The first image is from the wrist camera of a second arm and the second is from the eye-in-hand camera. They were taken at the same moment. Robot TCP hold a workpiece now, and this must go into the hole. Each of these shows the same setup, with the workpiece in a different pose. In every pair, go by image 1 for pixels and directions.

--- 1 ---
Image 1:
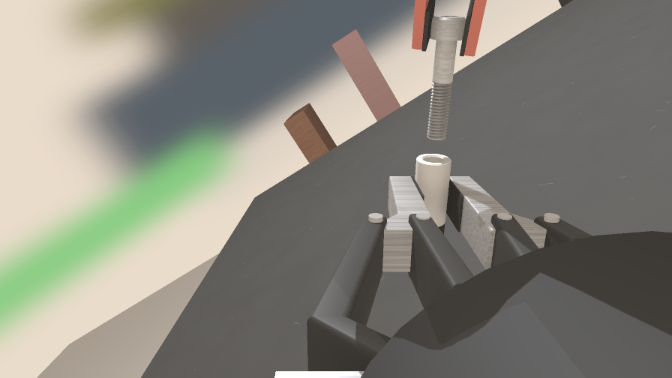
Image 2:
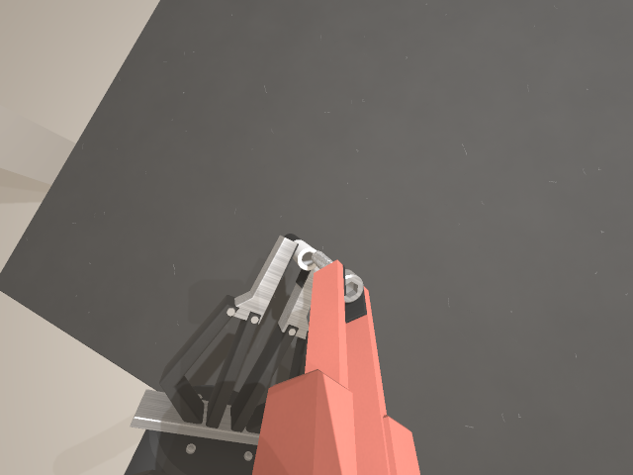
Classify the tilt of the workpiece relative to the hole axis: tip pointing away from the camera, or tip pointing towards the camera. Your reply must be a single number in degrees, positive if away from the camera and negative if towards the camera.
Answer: 2

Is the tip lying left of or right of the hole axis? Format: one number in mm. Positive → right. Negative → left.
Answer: 0

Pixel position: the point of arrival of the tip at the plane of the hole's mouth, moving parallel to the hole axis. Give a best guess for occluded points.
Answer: (434, 155)

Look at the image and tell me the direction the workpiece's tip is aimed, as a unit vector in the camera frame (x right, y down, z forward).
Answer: [0.00, 0.90, 0.43]

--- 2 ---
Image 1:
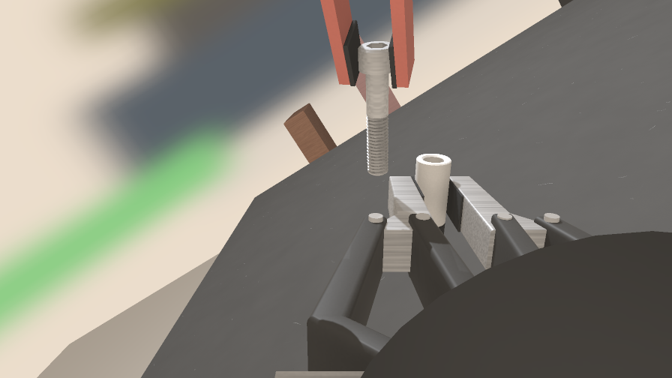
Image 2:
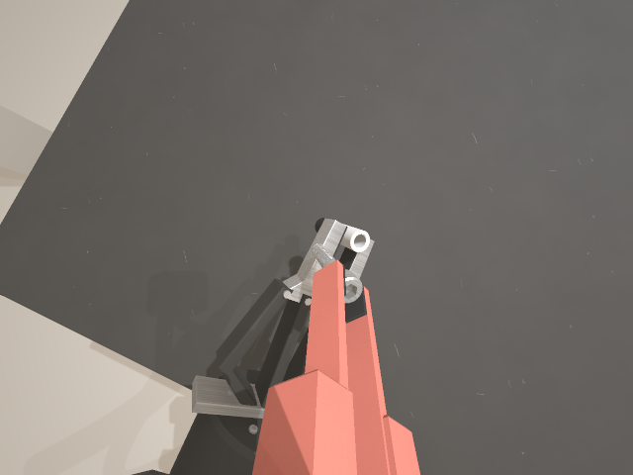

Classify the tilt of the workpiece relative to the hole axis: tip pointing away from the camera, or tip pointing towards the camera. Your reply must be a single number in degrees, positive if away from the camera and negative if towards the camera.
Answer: 9

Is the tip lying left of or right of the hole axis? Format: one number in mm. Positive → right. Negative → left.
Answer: -22

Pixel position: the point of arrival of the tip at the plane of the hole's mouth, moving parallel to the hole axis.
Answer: (377, 172)

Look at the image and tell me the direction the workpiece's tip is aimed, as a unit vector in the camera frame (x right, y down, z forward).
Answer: [0.06, 0.84, 0.53]

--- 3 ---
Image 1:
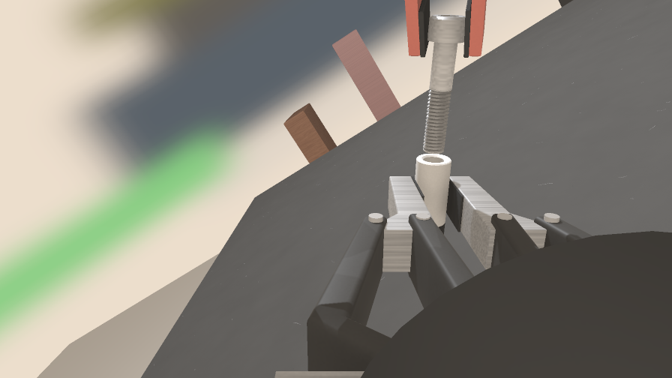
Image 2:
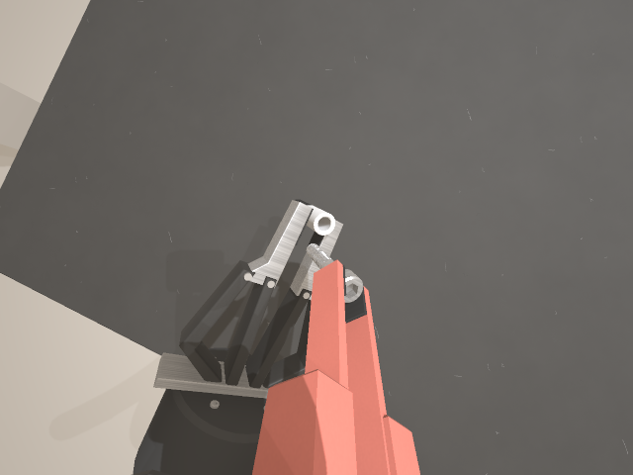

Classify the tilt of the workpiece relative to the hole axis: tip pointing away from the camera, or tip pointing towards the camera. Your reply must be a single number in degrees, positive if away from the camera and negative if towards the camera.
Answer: 2

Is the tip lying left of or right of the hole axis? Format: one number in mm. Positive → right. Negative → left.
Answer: 0

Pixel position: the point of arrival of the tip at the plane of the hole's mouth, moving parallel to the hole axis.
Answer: (431, 172)

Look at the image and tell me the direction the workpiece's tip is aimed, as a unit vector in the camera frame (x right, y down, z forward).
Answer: [-0.01, 0.90, 0.43]
